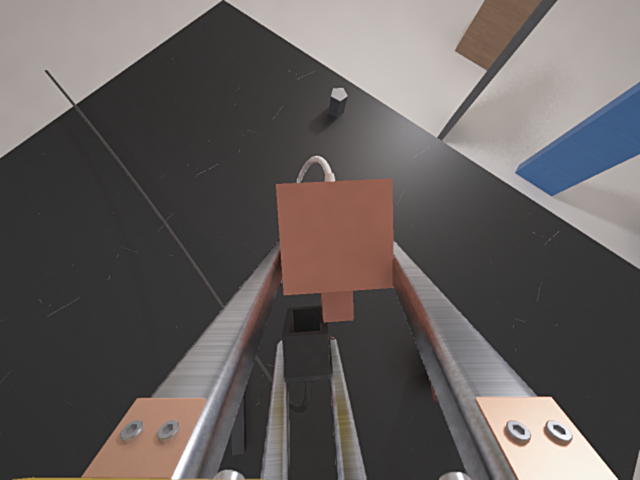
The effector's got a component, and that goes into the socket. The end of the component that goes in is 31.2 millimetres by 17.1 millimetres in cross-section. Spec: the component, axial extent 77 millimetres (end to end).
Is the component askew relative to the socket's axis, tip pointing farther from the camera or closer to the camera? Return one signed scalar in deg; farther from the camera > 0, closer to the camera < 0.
0

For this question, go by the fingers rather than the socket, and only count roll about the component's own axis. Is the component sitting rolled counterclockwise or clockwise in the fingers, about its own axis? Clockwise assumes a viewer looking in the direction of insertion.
Counterclockwise

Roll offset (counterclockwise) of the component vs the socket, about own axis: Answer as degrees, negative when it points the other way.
0

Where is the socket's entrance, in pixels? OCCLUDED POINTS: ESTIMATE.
[305, 319]

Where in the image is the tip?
[336, 310]

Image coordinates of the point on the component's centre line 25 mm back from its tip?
[334, 271]

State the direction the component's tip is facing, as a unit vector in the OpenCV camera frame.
[0.05, 0.99, 0.12]

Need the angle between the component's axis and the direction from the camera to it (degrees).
67

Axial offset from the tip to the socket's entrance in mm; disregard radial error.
4 mm

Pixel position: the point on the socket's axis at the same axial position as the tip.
[305, 312]

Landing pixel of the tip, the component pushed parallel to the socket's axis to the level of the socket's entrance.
[336, 316]
